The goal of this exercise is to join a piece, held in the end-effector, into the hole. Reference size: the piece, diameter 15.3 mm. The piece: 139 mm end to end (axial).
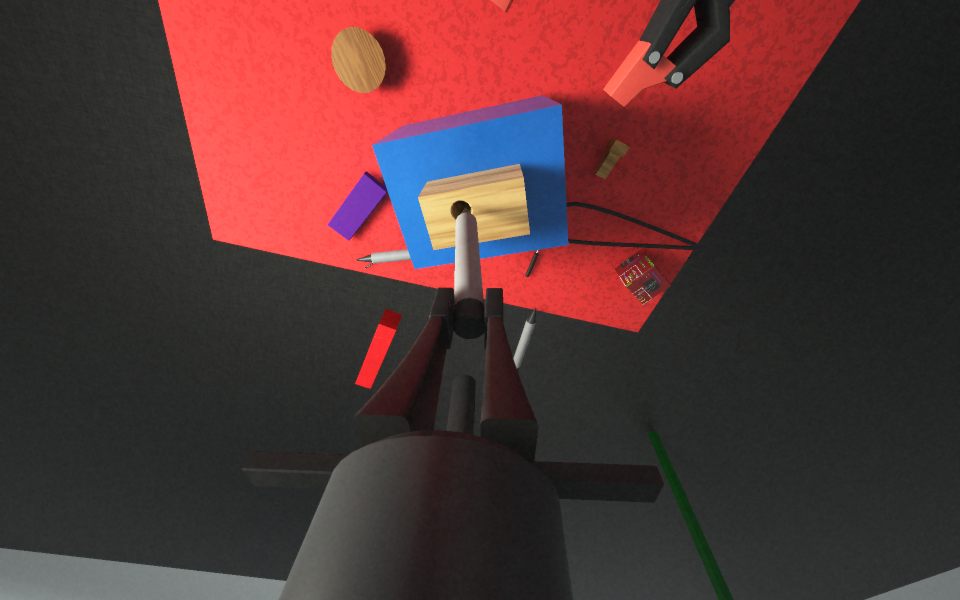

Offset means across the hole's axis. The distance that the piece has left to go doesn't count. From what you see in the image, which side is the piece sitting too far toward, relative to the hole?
The right
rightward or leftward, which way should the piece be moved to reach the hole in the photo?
leftward
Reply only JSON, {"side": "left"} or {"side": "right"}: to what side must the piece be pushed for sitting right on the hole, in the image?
{"side": "left"}
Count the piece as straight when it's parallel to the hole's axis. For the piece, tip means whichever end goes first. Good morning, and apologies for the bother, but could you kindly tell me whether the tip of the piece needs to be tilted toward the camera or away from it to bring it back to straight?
Away
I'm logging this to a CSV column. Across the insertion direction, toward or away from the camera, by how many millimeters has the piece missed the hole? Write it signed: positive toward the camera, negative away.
3.7
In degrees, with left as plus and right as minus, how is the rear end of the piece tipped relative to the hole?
-5°
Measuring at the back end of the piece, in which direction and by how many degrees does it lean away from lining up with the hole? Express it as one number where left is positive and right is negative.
-5°
